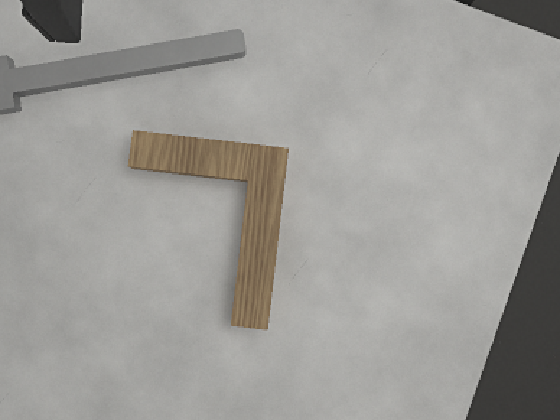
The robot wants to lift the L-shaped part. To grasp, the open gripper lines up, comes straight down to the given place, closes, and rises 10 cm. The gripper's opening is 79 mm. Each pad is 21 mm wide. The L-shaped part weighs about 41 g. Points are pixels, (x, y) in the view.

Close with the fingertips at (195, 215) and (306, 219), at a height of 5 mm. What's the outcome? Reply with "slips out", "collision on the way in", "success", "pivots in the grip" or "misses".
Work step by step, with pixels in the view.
Way in: clear.
The fingers overlap it by 7 mm from their tips.
Width at the pads: 27 mm
Once gripped, the pads press on it head-on.
Weight: about 41 g
Center of mass: (232, 204), 24 mm horizontally from the middle of where it's gripped
The pads can hold that.
Answer: success
